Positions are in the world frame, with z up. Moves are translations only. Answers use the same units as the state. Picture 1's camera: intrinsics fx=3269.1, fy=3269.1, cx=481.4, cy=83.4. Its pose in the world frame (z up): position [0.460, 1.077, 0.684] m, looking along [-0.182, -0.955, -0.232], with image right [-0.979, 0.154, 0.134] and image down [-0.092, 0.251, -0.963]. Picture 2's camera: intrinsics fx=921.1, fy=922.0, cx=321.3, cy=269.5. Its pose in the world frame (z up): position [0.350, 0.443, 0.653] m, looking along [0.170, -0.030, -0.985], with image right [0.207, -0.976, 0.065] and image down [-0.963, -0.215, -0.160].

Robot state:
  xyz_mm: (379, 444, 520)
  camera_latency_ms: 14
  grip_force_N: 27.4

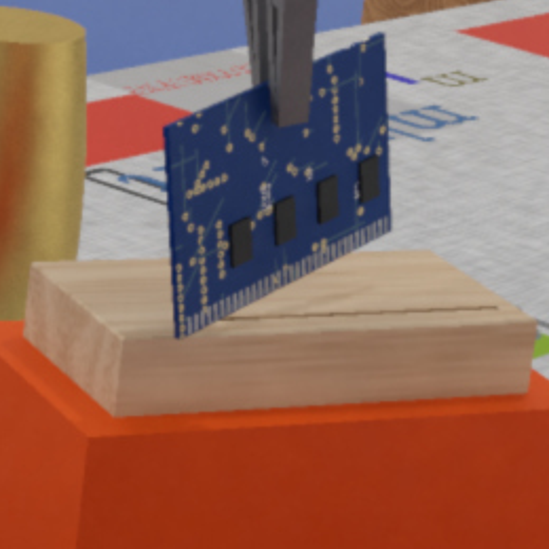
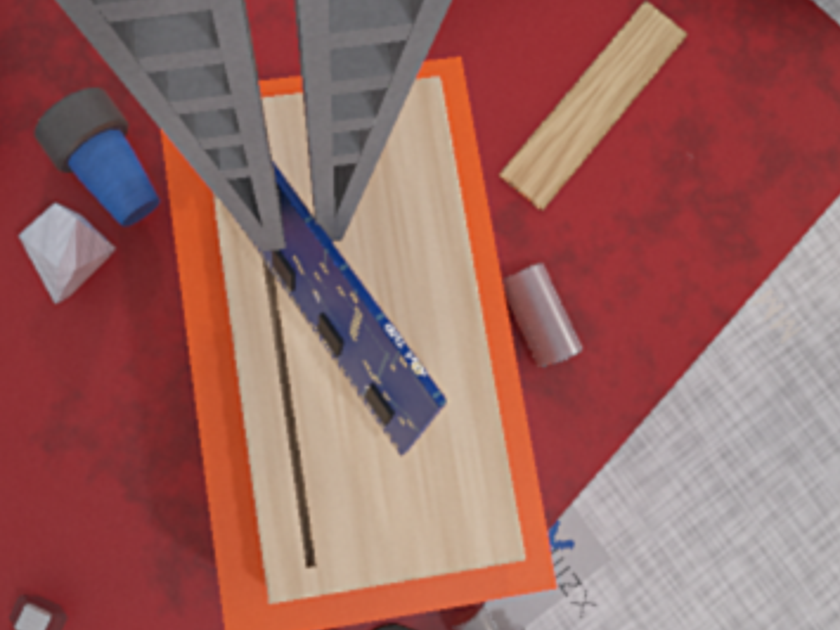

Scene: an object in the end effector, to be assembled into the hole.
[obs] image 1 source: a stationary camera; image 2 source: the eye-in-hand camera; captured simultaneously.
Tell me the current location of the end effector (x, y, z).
(379, 444, 520)

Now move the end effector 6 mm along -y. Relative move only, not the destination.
(0, -6, 0)

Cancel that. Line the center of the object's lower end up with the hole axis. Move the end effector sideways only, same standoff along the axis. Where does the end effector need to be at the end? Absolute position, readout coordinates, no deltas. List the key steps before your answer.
Now at (379, 444, 520)
Move by (-15, -1, 0)
x: 379 - 15 = 364
y: 444 - 1 = 443
z: 520 + 0 = 520
Answer: (364, 443, 520)
